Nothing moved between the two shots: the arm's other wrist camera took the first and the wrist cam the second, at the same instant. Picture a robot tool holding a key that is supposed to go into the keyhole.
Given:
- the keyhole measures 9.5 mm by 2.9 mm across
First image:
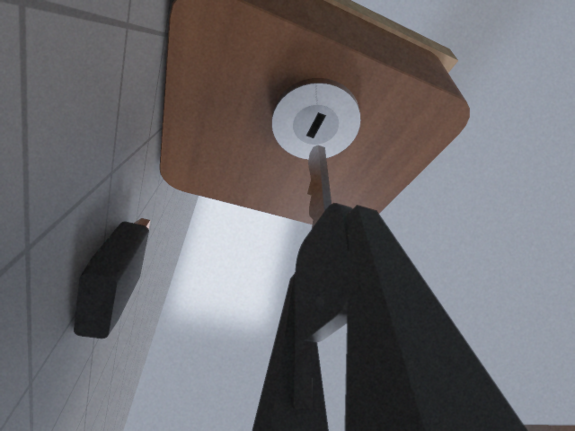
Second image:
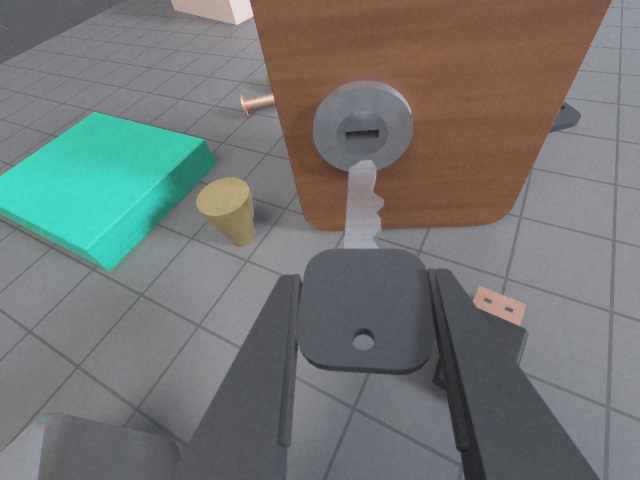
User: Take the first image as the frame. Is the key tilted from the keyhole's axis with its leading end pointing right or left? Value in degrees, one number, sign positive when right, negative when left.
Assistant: -1.0
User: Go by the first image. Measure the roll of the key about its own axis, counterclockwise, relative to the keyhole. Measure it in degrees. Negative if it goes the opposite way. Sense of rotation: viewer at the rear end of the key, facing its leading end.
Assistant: 0.0
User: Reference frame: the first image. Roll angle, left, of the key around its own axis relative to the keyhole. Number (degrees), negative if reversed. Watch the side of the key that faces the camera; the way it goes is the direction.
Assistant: 0.0
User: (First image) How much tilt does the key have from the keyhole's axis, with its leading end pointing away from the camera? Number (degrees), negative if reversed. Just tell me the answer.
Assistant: +1.9
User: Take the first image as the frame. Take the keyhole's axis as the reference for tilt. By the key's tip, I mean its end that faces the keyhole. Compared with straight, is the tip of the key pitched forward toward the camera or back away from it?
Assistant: The tip is pitched back away from the camera.
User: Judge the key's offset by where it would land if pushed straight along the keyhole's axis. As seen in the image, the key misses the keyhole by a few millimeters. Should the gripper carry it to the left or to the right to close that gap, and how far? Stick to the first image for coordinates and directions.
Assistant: To the right, 0.8 mm
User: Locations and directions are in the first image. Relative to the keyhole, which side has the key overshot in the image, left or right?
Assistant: Left
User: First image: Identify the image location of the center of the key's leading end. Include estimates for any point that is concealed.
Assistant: (314, 151)
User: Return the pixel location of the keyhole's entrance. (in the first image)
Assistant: (315, 125)
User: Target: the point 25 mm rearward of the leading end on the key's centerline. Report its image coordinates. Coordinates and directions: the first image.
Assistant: (319, 214)
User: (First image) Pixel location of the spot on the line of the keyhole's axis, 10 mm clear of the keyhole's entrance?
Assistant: (316, 145)
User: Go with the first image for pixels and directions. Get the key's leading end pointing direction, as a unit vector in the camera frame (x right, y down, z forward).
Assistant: [0.01, -0.76, 0.65]
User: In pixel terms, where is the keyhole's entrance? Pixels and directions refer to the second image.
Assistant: (362, 134)
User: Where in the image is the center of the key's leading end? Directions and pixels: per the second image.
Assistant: (366, 163)
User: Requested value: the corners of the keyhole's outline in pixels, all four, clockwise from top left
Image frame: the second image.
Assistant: (345, 131), (379, 129), (379, 138), (345, 140)
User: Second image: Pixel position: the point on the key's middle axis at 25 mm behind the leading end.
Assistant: (365, 238)
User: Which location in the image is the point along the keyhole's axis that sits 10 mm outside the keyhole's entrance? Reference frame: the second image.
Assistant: (362, 157)
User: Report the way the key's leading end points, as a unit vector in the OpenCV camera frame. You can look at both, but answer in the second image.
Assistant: [0.10, -0.79, 0.60]
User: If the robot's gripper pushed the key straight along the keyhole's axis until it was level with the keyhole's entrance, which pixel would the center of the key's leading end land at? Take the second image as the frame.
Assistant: (365, 136)
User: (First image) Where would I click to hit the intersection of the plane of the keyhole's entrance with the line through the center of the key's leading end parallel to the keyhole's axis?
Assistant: (313, 127)
